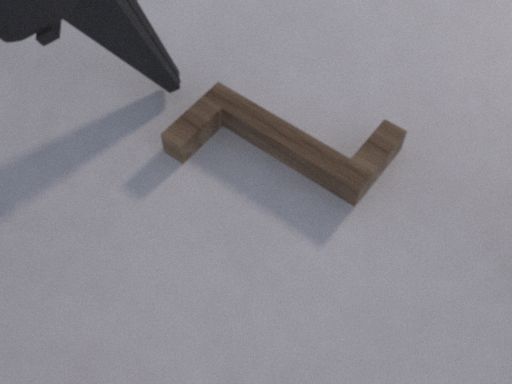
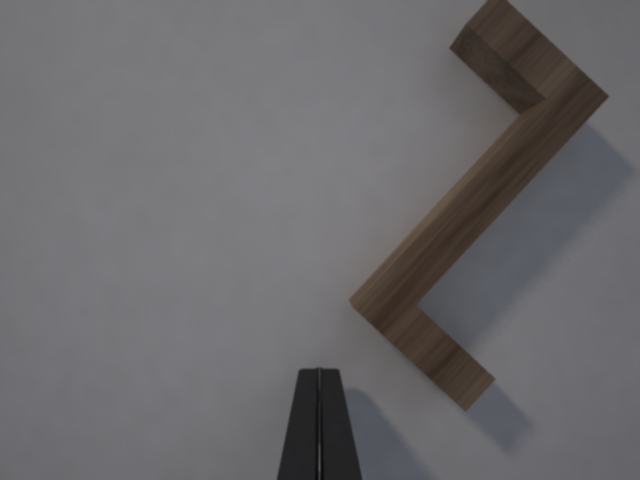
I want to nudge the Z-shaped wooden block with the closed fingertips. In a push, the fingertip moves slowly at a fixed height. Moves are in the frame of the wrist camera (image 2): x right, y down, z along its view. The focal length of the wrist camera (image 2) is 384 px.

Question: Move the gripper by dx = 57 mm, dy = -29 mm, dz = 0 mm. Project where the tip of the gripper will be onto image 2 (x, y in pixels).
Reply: [467, 297]

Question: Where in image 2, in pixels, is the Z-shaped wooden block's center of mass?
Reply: [471, 203]

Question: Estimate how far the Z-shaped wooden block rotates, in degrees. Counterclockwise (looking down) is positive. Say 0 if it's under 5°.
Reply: 17

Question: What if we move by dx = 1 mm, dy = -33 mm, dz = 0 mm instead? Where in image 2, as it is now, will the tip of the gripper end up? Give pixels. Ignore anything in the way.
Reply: [320, 288]

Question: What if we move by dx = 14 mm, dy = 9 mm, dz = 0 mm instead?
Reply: [356, 398]
